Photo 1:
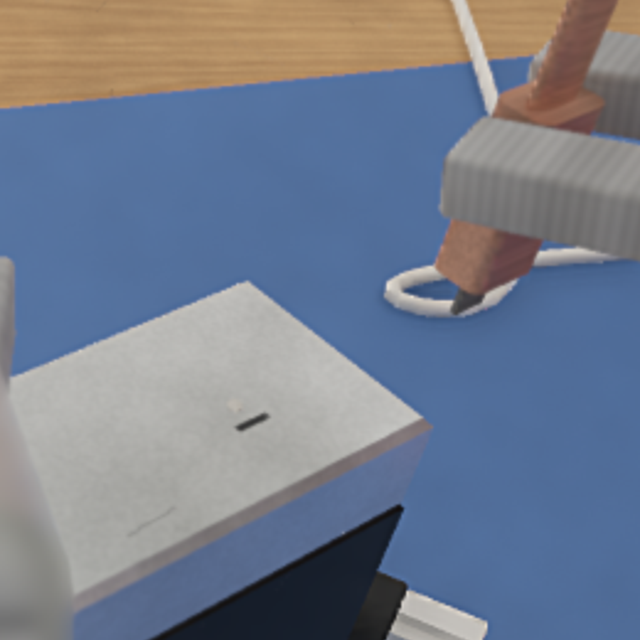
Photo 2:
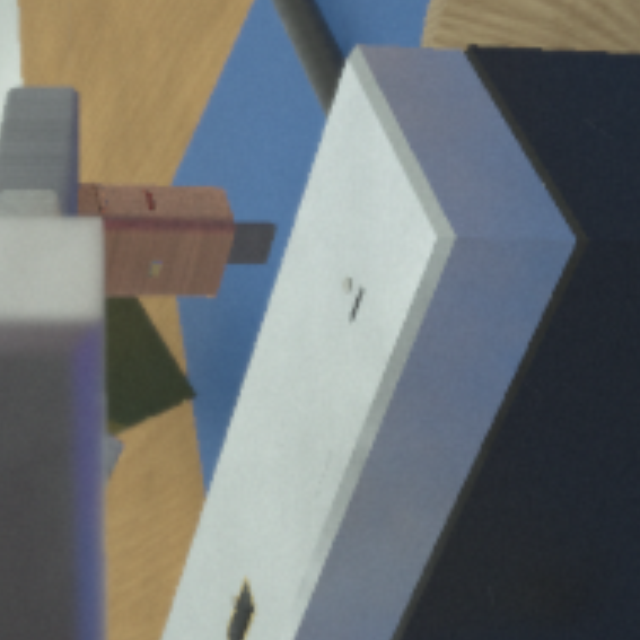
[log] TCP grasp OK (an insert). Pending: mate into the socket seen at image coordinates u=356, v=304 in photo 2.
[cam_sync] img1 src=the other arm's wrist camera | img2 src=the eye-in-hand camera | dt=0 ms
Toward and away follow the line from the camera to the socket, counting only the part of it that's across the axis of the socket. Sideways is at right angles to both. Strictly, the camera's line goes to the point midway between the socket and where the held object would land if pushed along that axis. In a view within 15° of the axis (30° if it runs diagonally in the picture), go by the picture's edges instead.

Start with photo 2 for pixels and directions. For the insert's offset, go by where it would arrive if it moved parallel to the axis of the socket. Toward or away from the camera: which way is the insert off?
Toward the camera
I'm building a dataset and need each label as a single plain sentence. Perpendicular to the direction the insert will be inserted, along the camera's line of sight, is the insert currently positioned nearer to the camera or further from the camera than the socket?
It is positioned nearer to the camera.
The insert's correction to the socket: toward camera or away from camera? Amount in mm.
Away from camera, 20.7 mm.
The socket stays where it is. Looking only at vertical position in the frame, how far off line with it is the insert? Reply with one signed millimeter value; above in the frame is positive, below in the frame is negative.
+6.5 mm
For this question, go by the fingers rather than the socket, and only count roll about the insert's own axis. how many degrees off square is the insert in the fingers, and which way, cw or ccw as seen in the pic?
17° cw
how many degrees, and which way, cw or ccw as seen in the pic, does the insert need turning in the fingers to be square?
17° ccw
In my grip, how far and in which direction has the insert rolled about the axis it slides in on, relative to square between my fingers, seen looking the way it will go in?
17° clockwise
